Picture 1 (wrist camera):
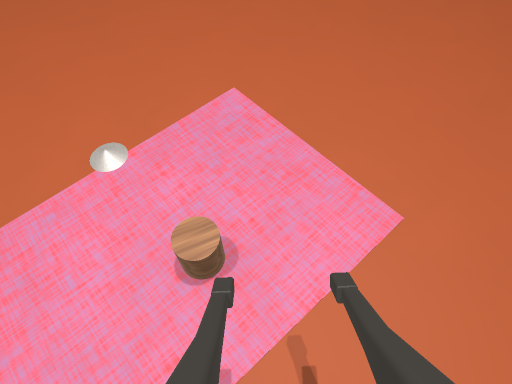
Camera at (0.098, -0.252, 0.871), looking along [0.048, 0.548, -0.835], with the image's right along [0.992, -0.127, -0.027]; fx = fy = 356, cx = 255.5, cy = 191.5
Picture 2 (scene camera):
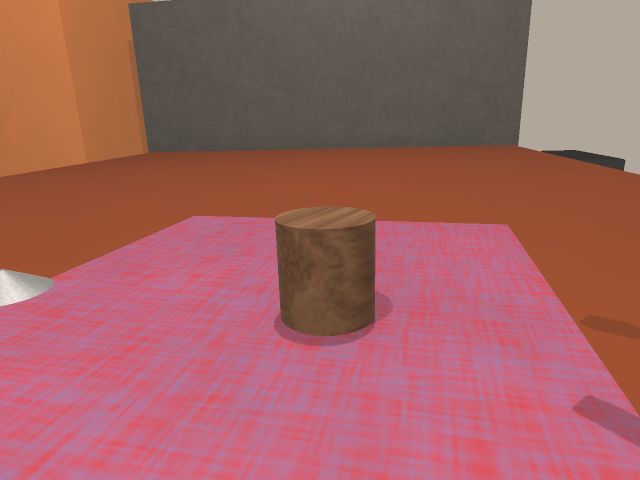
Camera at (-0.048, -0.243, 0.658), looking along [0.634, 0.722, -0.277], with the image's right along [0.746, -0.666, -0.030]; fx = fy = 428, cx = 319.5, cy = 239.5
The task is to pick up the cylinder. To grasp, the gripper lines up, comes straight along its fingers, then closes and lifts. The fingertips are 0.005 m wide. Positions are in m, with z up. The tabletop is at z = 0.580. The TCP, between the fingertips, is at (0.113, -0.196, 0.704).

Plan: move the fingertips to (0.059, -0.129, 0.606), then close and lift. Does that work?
Yes.

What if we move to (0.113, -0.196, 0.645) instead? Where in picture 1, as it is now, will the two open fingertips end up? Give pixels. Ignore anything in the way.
(241, 316) and (315, 313)

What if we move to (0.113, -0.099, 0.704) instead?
(219, 135) and (292, 132)
